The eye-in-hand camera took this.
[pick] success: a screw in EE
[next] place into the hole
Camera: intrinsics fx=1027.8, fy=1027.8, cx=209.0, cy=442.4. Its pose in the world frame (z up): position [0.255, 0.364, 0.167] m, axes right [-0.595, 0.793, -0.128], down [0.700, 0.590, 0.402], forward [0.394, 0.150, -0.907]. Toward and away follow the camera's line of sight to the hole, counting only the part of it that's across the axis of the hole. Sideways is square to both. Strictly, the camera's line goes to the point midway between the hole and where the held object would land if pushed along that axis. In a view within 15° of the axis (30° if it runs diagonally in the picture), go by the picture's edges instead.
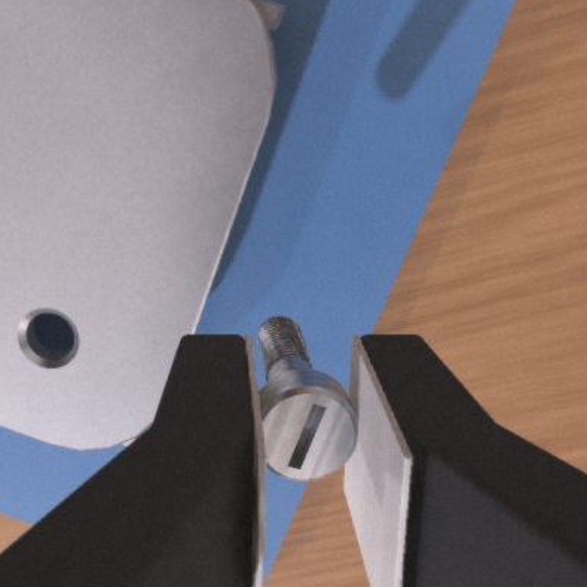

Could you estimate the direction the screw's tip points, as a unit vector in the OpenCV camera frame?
[-0.03, -0.44, 0.90]
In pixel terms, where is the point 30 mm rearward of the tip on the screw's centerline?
[305, 433]
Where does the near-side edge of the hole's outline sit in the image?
[58, 318]
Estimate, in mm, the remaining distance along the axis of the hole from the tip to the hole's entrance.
7.3 mm
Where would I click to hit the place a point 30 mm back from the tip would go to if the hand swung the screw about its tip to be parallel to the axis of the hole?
[260, 421]
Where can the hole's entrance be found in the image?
[48, 338]
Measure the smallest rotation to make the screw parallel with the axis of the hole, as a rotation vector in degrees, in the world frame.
[9, 4, 0]
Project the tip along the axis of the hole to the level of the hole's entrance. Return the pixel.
[282, 320]
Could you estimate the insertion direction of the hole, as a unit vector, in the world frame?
[0.00, 0.00, -1.00]
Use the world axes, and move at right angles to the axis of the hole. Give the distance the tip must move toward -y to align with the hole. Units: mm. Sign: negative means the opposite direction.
24.7
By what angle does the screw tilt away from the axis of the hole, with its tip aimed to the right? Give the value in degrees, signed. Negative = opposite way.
-9
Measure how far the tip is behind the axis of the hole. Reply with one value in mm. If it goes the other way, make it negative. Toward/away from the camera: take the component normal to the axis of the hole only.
-20.0
